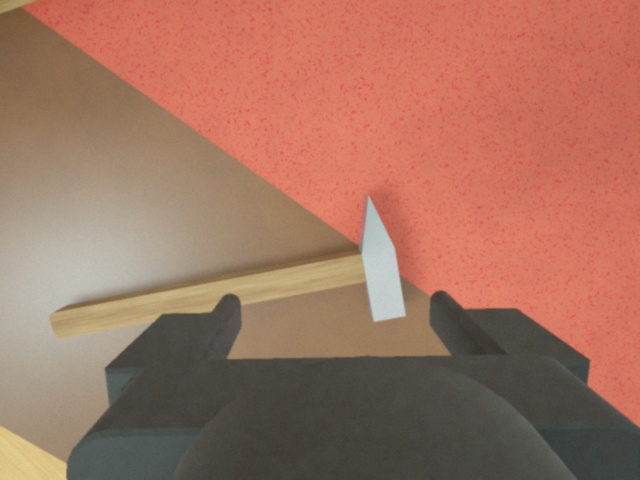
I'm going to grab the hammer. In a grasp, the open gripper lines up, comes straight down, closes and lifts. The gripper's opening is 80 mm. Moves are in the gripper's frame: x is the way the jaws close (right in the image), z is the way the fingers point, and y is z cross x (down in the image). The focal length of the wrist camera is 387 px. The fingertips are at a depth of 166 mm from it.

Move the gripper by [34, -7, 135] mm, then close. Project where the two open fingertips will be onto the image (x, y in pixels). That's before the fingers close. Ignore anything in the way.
[318, 238] and [422, 236]

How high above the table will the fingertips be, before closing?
4 mm

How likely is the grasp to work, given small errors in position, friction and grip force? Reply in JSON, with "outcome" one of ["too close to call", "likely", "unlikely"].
{"outcome": "likely"}
